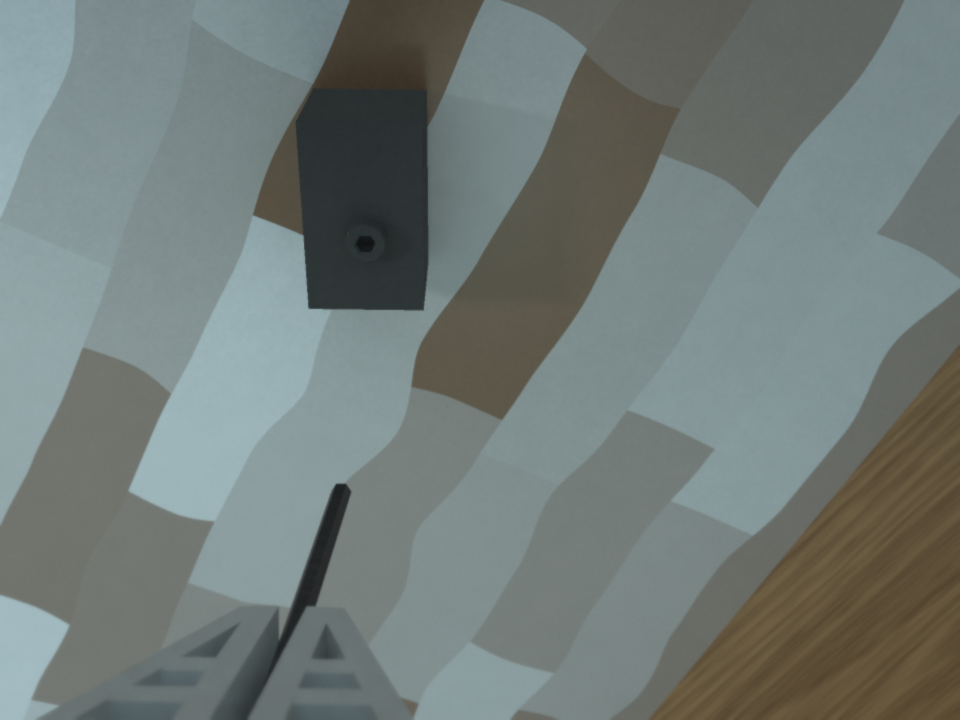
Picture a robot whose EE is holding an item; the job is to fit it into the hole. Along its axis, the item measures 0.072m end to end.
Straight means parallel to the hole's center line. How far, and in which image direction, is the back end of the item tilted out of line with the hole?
4° to the left
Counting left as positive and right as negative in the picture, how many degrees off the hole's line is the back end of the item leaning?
4°
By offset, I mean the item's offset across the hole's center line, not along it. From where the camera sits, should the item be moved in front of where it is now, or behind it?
in front
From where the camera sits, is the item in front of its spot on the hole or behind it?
behind
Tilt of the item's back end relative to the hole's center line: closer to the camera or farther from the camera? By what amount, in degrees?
6° closer
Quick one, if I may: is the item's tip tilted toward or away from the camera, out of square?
Away
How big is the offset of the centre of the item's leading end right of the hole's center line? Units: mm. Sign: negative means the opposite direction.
5
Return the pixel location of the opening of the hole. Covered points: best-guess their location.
(365, 244)
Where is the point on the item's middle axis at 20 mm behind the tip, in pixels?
(319, 557)
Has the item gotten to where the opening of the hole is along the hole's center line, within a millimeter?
No
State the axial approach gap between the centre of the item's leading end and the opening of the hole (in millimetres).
57
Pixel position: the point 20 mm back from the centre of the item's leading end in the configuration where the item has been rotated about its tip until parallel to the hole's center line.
(326, 571)
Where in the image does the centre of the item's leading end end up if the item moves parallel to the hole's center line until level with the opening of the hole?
(372, 329)
